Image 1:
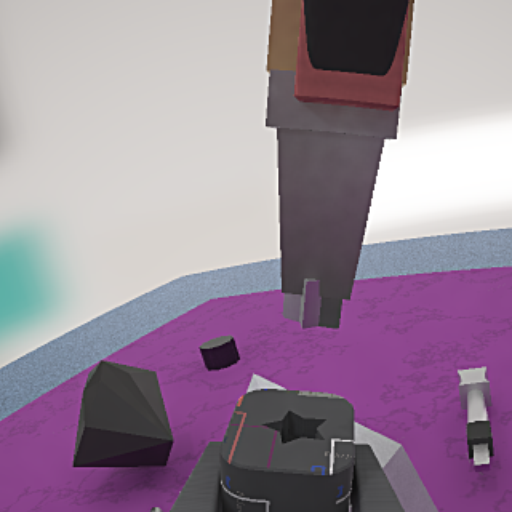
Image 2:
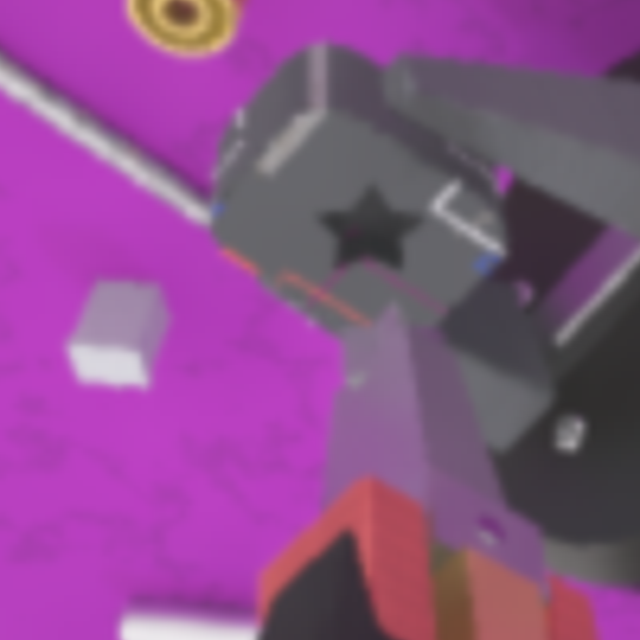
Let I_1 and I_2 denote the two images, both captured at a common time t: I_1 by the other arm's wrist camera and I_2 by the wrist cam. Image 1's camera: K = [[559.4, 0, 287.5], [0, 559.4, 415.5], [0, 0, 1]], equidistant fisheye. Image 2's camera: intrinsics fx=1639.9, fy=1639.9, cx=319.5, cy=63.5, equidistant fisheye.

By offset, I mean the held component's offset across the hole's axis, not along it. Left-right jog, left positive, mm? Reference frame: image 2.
1.6 mm

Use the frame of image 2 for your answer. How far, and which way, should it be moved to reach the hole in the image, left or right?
1.6 mm left

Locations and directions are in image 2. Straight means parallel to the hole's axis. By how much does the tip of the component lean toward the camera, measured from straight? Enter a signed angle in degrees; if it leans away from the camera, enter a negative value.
-2°

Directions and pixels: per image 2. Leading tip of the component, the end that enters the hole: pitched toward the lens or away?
Away

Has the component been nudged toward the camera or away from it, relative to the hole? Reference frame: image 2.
Toward it

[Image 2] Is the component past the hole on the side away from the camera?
No

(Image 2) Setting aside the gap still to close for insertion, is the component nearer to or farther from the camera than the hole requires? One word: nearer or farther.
nearer
